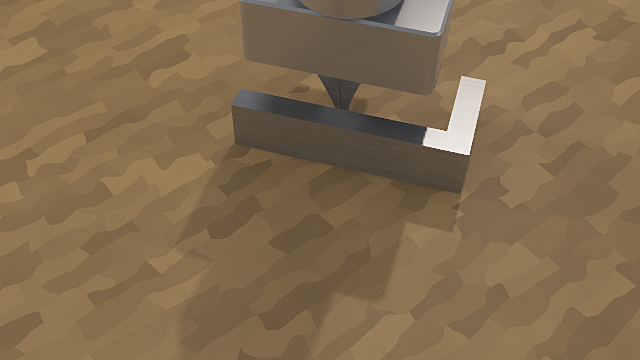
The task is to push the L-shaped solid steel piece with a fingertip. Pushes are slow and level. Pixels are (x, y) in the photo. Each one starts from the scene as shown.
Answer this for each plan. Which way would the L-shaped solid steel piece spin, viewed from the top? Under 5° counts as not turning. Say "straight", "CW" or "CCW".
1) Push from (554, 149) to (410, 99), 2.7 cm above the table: CCW
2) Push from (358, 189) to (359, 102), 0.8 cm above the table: CW
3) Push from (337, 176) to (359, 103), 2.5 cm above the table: CW
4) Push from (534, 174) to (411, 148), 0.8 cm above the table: straight
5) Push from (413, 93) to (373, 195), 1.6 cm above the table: CW
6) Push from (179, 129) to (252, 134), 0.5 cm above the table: straight
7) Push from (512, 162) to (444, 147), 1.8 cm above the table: straight
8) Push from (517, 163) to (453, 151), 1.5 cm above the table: straight
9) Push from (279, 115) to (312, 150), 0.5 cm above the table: CCW
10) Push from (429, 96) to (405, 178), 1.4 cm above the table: CW
